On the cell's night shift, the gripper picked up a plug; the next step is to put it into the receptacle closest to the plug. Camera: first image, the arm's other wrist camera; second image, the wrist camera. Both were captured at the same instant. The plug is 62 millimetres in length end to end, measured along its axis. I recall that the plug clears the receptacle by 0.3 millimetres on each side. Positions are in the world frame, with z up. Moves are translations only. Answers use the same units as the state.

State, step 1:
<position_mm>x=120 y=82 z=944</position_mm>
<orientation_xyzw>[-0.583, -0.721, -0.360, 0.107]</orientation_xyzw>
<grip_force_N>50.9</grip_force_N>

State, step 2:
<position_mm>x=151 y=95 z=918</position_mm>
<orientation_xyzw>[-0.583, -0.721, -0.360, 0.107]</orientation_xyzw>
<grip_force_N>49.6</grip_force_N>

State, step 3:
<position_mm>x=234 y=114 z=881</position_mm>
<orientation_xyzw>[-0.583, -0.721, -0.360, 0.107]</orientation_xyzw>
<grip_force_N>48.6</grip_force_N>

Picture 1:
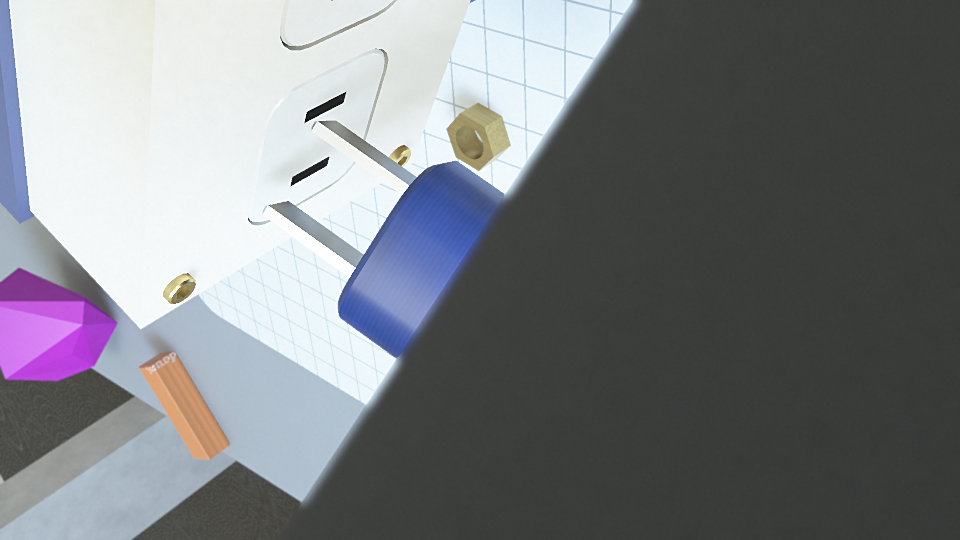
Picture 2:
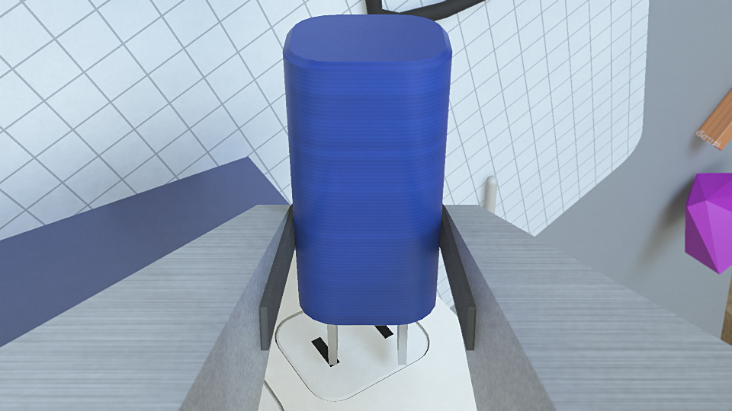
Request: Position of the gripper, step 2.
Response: x=151 y=95 z=918
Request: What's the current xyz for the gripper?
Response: x=234 y=114 z=881
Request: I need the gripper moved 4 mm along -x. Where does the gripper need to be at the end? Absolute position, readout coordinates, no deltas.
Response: x=230 y=114 z=881
